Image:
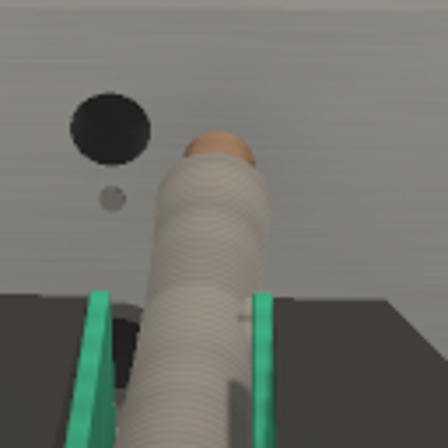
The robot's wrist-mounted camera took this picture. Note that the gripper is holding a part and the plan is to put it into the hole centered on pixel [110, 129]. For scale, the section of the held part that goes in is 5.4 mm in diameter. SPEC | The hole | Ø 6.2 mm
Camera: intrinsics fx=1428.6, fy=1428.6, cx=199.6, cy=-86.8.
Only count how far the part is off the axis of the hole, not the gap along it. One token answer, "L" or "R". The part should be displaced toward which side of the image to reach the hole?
L

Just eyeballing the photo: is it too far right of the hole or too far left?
It's too far right.

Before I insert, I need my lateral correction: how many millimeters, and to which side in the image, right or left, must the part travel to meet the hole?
8.4 mm, left

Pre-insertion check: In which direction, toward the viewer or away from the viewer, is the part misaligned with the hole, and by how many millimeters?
Away from the viewer, 0.7 mm

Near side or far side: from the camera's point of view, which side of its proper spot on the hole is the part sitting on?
Far side

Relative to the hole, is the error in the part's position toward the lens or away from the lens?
Away from the lens

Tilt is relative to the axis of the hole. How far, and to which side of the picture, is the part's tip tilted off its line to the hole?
2° to the right
